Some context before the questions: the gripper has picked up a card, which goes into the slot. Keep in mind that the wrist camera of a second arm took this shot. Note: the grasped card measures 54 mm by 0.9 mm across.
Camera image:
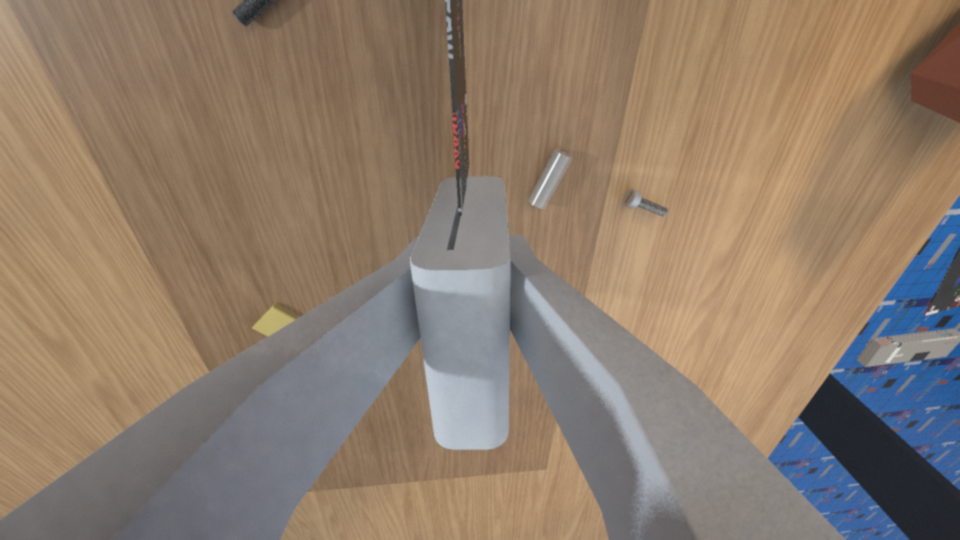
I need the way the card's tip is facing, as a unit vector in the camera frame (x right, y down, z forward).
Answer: [0.02, 0.86, 0.50]
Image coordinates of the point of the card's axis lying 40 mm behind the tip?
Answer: (457, 38)
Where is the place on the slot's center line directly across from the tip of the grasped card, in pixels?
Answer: (458, 195)
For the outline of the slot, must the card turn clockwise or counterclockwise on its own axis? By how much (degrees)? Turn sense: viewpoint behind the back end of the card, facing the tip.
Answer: Clockwise, 1°
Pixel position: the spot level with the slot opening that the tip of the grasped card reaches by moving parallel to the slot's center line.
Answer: (465, 200)
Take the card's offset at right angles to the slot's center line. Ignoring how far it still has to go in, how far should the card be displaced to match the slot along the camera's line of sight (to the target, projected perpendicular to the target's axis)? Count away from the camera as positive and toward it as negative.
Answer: -9.6 mm
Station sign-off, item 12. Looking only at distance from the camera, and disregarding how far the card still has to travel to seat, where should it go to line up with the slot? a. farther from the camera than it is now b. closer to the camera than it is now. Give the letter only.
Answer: b
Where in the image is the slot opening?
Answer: (458, 210)
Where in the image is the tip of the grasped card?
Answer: (464, 185)
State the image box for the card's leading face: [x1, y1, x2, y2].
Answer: [458, 165, 469, 214]
